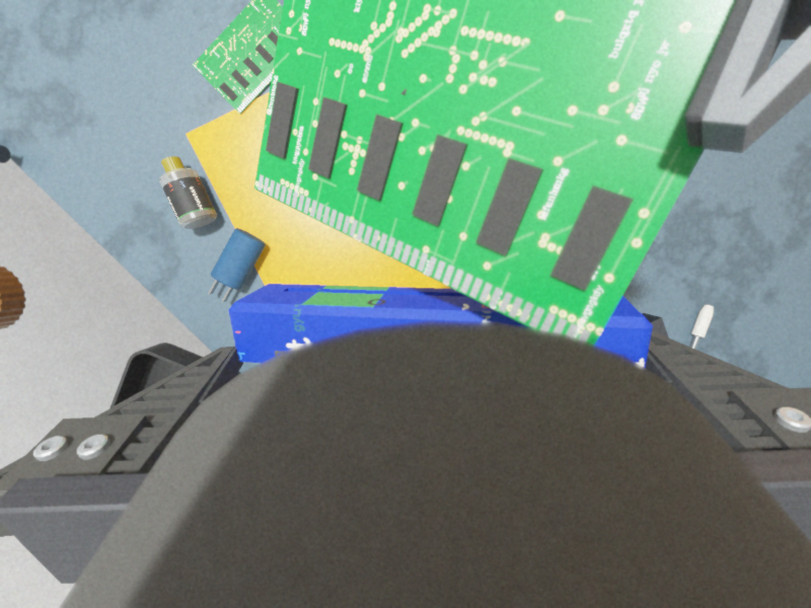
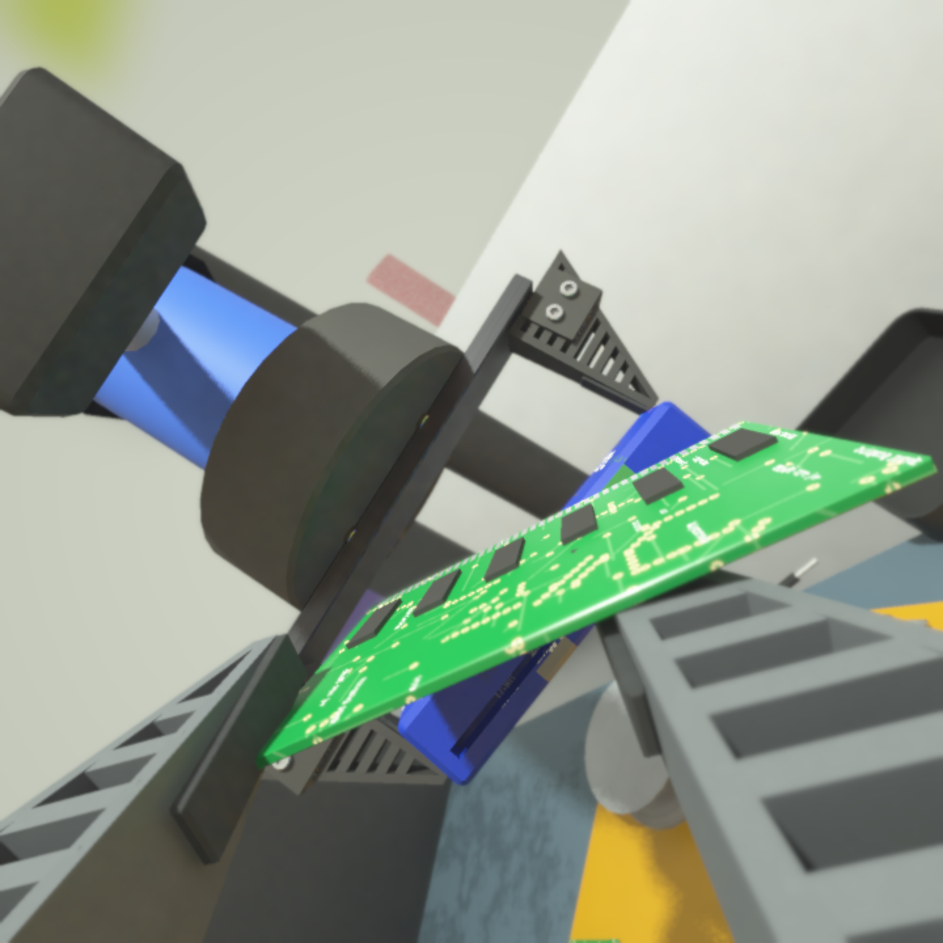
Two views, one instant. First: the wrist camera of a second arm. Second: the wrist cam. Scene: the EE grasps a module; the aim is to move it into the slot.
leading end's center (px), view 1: (389, 255)
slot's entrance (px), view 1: (437, 293)
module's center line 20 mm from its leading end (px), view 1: (419, 158)
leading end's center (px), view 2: (544, 524)
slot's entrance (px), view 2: (576, 603)
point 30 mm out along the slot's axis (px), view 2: (618, 629)
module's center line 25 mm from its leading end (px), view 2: (537, 564)
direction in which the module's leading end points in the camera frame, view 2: [0.18, -0.16, 0.97]
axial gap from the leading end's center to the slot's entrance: 14 mm
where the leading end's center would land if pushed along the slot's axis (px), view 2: (533, 524)
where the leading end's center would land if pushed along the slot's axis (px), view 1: (392, 319)
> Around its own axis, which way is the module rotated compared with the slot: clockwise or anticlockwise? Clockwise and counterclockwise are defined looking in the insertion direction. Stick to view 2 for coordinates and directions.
clockwise
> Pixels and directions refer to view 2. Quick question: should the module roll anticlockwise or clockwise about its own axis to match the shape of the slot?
anticlockwise
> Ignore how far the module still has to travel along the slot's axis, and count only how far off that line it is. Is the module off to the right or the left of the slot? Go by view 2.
It's off to the left.
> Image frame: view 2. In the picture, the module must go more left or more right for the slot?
More right
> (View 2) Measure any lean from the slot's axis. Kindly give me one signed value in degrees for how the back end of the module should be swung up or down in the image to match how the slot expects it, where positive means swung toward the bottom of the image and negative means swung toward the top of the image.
-14.9°
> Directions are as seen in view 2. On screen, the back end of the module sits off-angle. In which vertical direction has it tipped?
Down
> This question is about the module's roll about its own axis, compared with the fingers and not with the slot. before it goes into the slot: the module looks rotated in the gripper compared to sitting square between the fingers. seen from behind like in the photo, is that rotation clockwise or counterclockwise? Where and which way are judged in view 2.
counterclockwise
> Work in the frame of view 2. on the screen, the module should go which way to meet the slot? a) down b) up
a
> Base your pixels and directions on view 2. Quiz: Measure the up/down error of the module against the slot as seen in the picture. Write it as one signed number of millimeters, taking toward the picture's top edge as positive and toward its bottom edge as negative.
+18 mm
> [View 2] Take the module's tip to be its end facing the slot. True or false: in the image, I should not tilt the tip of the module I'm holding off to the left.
False
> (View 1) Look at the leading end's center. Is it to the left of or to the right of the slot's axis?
left
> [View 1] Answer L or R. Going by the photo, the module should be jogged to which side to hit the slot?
R
